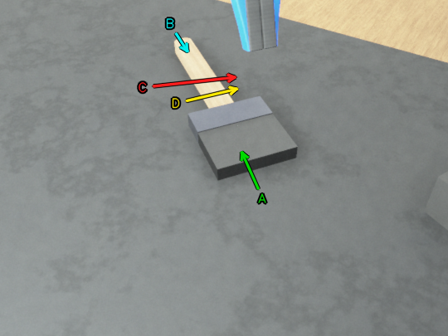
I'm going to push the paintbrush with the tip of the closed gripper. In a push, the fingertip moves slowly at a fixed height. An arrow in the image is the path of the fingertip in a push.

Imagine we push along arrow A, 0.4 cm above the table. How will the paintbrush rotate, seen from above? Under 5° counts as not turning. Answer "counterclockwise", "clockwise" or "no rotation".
no rotation
